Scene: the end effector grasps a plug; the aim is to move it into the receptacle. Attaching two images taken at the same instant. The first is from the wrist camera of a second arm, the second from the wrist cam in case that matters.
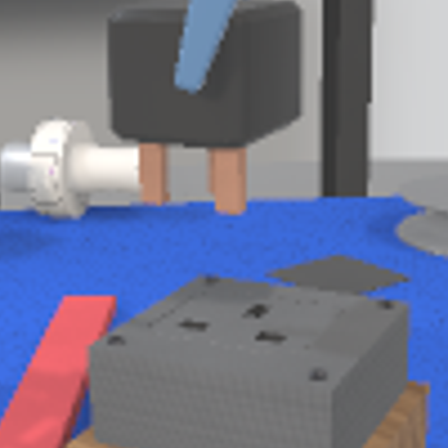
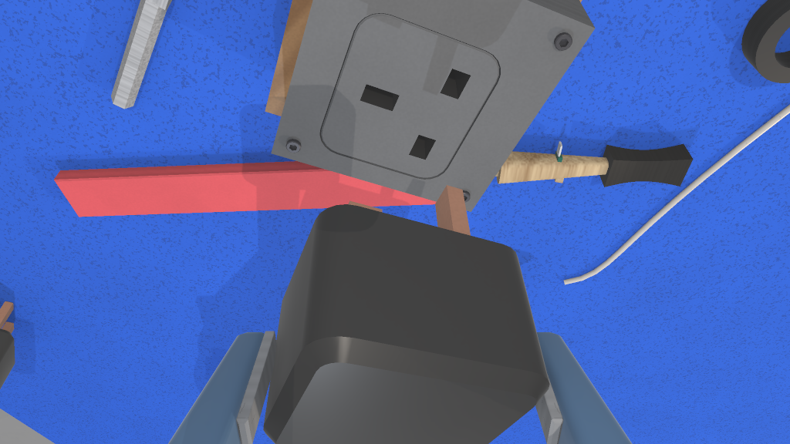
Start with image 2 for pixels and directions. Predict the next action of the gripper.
Tilt the plug's rear end 2° left, pivoting on its tip. Shift the plug 3 mm right and 10 mm toward the camera. Then guide it straight in.
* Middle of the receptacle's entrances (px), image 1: (246, 319)
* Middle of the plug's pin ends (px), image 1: (209, 198)
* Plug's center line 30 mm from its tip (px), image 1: (208, 85)
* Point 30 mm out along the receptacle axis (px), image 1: (245, 211)
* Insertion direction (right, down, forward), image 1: [-0.03, 0.95, 0.30]
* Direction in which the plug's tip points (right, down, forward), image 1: [-0.03, 0.94, 0.34]
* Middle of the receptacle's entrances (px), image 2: (405, 106)
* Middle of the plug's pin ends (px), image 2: (392, 217)
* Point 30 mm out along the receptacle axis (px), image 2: (406, 179)
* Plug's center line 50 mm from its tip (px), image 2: (400, 419)
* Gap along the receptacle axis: 33 mm
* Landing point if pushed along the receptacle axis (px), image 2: (394, 136)
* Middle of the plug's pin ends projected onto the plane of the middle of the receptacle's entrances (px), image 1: (211, 315)

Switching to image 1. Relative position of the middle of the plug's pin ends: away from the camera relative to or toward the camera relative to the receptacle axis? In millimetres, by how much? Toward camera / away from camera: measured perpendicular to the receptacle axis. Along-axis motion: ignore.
Away, 4 mm

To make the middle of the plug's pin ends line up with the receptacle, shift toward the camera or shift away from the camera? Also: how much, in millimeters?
Toward, 4 mm
